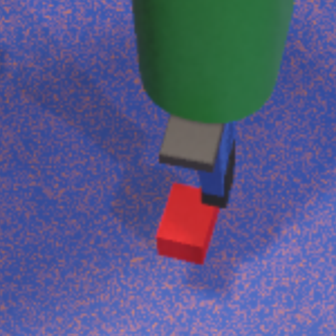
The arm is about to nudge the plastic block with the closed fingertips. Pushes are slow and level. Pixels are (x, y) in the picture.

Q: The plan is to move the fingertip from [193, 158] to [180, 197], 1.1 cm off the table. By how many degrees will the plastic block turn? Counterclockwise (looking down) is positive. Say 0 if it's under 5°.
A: 11
